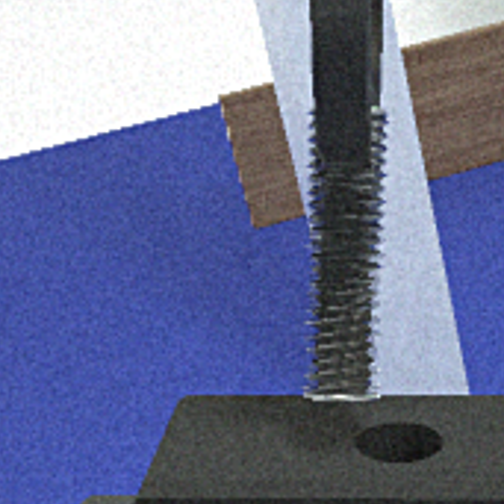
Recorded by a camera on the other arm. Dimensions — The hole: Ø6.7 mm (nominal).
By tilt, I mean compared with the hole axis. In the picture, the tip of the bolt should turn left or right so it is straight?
right
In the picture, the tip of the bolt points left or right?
left
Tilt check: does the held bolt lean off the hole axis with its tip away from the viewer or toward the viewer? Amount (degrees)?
22° toward
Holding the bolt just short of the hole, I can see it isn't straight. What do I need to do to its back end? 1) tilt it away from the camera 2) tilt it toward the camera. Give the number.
2
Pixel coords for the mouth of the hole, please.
(399, 442)
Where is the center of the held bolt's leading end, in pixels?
(341, 400)
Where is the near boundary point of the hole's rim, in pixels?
(400, 463)
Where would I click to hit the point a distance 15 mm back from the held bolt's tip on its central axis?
(346, 195)
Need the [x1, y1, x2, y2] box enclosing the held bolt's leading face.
[302, 397, 380, 402]
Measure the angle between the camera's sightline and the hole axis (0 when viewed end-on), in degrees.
63
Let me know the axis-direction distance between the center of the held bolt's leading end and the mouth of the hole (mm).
3.4
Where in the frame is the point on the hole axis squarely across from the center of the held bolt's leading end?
(398, 400)
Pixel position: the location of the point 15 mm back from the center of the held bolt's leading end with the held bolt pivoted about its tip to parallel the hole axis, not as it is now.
(335, 202)
